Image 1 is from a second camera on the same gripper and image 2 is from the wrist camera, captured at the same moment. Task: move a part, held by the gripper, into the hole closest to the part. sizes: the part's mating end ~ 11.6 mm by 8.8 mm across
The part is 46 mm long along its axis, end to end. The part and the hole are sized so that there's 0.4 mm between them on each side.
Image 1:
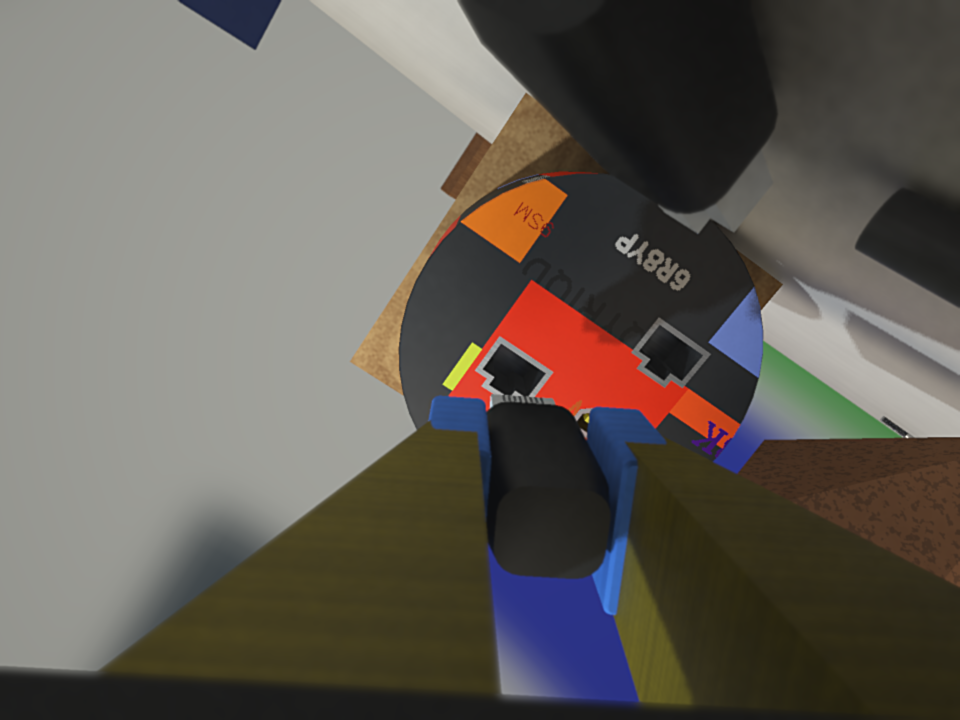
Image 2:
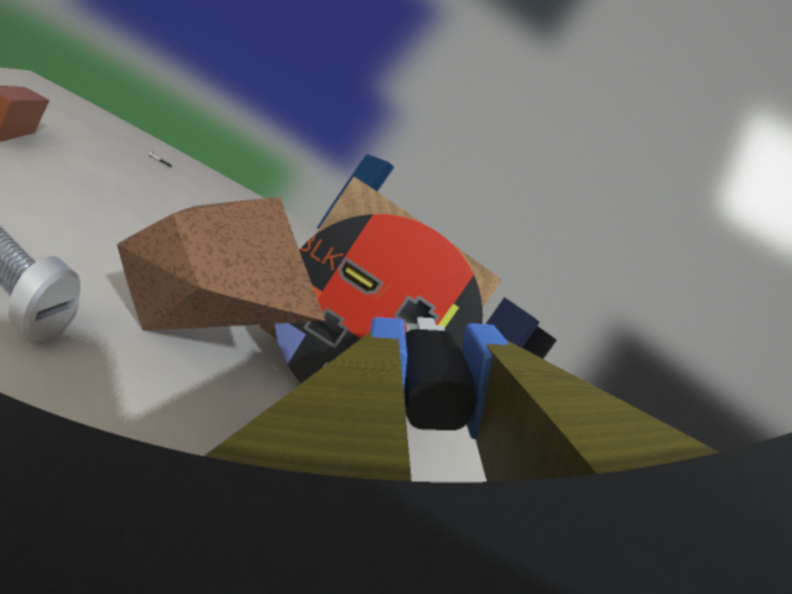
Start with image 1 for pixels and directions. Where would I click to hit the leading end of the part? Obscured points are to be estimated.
x=520, y=412
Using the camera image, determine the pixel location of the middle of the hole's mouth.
x=514, y=371
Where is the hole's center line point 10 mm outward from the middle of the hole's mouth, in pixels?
x=516, y=386
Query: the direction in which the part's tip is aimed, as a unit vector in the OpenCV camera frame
[-0.01, -0.24, 0.97]
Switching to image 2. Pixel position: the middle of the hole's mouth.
x=416, y=316
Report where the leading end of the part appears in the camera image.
x=423, y=334
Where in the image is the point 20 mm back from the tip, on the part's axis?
x=429, y=358
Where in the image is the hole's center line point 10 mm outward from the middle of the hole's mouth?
x=419, y=322
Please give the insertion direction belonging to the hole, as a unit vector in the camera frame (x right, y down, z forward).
[-0.04, -0.18, 0.98]
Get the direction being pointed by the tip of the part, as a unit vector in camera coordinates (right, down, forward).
[-0.01, -0.24, 0.97]
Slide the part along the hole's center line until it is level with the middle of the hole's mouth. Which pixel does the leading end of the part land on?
x=416, y=316
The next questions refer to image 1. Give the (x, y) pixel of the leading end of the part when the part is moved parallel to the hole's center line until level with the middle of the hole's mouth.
x=514, y=371
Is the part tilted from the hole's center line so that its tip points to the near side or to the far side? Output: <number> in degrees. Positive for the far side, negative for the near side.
3
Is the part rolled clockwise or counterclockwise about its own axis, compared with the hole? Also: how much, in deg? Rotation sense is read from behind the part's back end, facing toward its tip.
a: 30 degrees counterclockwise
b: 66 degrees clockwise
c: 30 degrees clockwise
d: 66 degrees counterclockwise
a
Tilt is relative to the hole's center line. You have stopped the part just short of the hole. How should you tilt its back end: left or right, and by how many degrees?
Left, 2°
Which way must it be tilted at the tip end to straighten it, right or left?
right
